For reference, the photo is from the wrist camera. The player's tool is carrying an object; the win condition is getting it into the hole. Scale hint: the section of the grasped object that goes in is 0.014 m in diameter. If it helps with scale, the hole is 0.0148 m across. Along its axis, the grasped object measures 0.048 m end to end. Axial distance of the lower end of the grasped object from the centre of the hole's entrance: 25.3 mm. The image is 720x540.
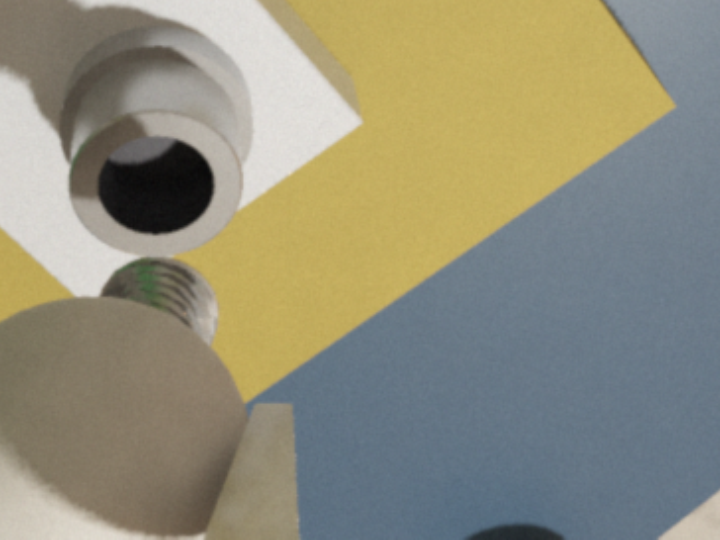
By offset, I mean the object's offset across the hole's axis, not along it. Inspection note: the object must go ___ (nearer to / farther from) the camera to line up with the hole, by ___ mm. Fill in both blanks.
Nearer to, 1.4 mm
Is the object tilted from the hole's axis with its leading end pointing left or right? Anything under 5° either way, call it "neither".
right
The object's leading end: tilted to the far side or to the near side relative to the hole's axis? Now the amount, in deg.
far side, 7.0°
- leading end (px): (161, 307)
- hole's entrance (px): (156, 186)
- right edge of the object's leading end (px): (219, 311)
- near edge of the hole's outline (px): (157, 135)
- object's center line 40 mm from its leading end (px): (61, 511)
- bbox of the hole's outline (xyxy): [97, 135, 215, 234]
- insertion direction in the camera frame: [-0.20, -0.44, 0.88]
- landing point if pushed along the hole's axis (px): (162, 195)
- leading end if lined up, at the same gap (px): (154, 297)
